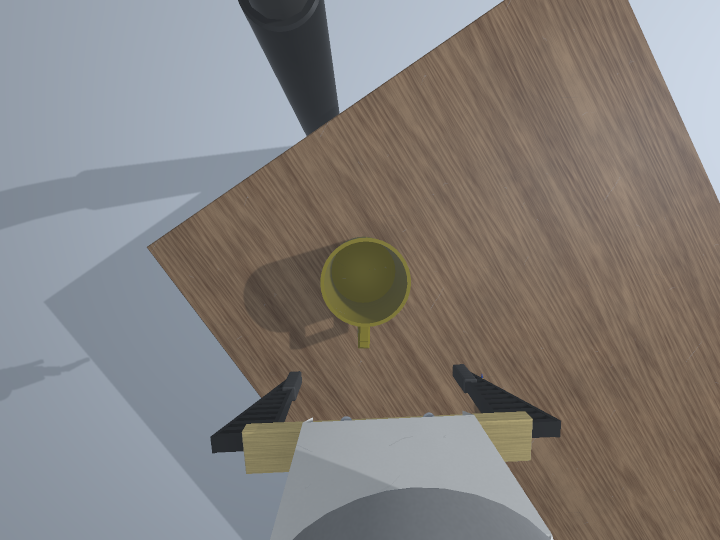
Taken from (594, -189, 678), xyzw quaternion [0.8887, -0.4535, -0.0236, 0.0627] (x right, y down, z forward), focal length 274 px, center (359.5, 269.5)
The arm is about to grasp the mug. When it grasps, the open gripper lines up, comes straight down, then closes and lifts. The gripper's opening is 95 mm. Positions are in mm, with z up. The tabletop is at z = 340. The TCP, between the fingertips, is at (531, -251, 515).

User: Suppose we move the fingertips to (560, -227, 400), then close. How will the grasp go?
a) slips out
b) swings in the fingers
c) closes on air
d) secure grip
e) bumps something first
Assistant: d
